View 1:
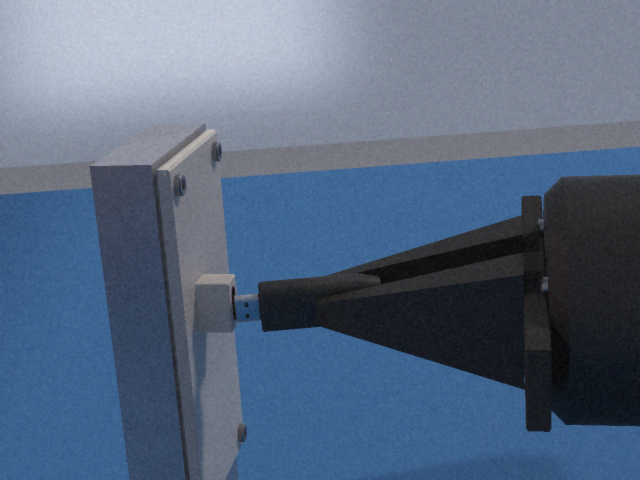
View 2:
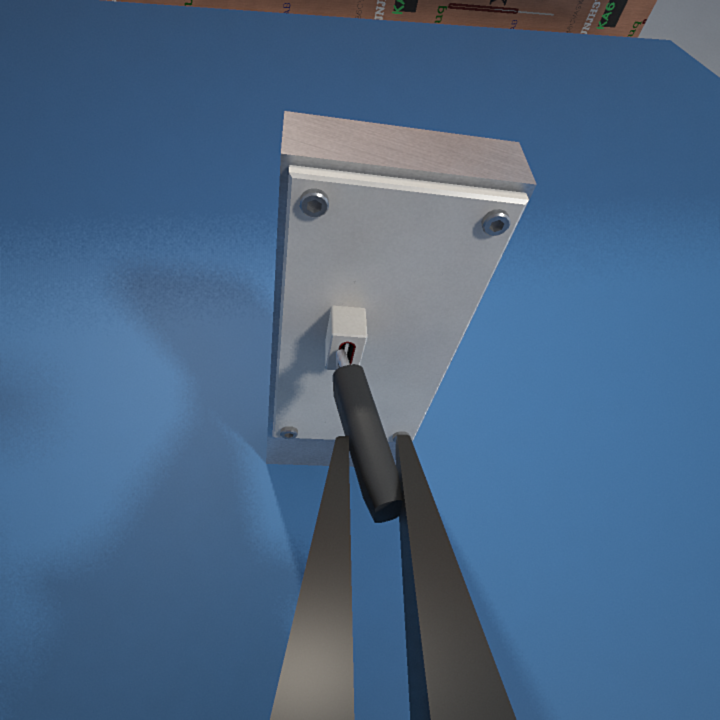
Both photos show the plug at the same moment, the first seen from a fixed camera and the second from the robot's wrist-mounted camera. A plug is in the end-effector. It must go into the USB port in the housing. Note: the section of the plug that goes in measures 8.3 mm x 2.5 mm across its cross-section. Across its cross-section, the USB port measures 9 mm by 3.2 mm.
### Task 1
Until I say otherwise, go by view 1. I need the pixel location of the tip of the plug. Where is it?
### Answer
(235, 309)
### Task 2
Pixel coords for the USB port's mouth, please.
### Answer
(234, 303)
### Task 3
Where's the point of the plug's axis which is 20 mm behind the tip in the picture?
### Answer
(306, 302)
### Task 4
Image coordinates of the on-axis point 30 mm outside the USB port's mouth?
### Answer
(339, 303)
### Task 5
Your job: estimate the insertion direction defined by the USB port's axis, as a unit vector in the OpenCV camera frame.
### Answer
[-0.99, 0.01, 0.17]
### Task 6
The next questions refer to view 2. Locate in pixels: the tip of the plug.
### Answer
(340, 358)
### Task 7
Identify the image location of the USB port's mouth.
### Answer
(345, 354)
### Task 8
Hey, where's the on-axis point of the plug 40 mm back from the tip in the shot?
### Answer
(386, 507)
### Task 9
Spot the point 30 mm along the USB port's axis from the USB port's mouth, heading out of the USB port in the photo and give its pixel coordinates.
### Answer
(349, 463)
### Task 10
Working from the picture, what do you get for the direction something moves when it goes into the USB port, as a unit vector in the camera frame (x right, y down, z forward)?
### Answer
[-0.04, -0.79, 0.61]
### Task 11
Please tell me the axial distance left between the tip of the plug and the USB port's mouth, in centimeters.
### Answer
0.04 cm
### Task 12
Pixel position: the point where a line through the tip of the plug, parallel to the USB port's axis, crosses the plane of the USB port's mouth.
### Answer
(340, 357)
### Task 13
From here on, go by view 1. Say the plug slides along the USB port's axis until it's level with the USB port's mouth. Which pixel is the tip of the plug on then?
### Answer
(233, 309)
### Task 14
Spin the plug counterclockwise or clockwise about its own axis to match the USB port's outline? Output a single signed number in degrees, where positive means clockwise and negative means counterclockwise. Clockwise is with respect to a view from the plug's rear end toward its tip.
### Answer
9
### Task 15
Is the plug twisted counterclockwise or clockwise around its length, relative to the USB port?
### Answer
Counterclockwise
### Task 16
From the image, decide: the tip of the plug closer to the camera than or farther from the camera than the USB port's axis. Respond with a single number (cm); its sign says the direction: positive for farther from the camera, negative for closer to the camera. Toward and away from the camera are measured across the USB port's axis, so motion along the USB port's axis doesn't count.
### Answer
-0.05
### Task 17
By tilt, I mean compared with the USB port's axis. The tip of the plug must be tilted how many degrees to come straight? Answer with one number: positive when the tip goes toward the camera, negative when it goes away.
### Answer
-12°
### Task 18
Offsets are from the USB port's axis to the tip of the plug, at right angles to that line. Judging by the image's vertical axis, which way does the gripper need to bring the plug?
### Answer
Up
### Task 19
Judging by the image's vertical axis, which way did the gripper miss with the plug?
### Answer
Down
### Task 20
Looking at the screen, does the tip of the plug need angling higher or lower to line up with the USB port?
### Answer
Higher
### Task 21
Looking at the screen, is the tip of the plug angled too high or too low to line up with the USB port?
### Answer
Too low
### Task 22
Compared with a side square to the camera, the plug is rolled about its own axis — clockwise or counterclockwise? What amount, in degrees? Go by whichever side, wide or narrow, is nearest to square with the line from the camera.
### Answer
Counterclockwise, 29°
